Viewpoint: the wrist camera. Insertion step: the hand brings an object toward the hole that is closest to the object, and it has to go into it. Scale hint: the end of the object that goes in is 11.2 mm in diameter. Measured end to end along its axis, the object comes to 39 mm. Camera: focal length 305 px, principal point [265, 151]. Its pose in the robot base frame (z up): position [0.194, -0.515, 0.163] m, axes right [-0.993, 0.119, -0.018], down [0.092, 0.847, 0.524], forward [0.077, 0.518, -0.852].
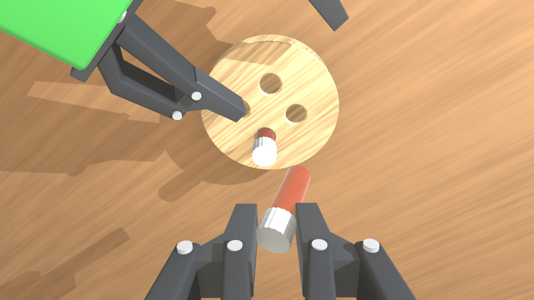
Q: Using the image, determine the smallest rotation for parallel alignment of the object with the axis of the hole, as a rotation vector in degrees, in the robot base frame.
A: [3, -19, 0]
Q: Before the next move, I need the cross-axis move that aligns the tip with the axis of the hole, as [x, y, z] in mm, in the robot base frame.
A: [-2.1, -6.8, 0.0]
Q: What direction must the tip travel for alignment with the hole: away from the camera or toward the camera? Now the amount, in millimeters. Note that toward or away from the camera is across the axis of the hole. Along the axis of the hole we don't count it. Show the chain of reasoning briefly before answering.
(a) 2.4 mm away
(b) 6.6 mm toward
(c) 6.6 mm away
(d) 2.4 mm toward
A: Tip at [299, 174], hole at [295, 114]
Gap along the axis ≈ 49.8 mm
Pushed straight in, it lands at [292, 125]
Its miss has a component of 10.1 px away from the camera
Scale that way ≈ 1.52 px/mm
Offset = 10.1 / 1.52 = 6.6 mm
=> b
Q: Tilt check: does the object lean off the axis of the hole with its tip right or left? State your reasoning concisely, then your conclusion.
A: Tip at [299, 174]
30 mm back along its center line: [279, 221]
If it were straight, that would be at [305, 220]
The difference has a component of 26.4 px left
At about 2.63 px/mm, that's 26.4 / 2.63 = 10.0 mm
Its tail end leans asin(10.0 / 30) = 19° that way, so its tip points right
=> right
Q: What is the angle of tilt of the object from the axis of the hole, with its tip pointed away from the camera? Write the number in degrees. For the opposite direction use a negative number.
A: -1
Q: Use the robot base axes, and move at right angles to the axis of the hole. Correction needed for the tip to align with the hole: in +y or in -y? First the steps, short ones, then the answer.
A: Move right ≈ 2.5 mm, along [-1.00, -0.06, 0.00]
Move away from the camera ≈ -6.6 mm, along [-0.06, 1.00, 0.00]
y: 2.5 × -0.06 + -6.6 × 1.0 = -6.8 mm
=> -y
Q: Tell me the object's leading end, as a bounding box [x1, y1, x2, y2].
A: [288, 165, 310, 182]
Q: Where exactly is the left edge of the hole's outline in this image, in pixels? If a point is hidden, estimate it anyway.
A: [285, 116]
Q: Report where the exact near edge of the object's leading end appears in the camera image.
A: [298, 165]
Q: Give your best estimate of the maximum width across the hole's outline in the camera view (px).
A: 20
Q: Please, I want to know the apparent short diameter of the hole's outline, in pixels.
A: 18
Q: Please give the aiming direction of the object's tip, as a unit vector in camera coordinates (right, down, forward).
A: [0.34, -0.56, 0.75]
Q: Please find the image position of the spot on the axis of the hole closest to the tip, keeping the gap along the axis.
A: [303, 161]
